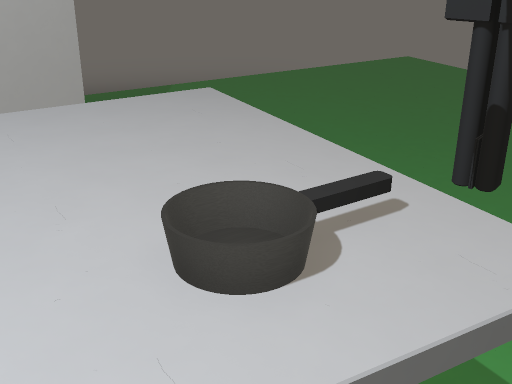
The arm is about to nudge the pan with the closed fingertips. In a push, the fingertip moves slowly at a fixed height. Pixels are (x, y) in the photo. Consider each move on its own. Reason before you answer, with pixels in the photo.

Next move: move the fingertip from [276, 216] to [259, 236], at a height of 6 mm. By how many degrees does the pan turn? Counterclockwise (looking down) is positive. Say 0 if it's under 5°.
Center of mass: [247, 238]
The line of the push goes through the center of mass.
That leaves almost no lever to turn it.
Answer: 0

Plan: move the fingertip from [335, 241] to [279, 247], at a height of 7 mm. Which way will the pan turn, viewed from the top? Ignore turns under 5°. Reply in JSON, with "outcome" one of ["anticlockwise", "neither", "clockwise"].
Center of mass: [247, 238]
Looking along the push, its line passes 3 mm left of the center of mass.
That leaves almost no lever to turn it.
Answer: {"outcome": "neither"}
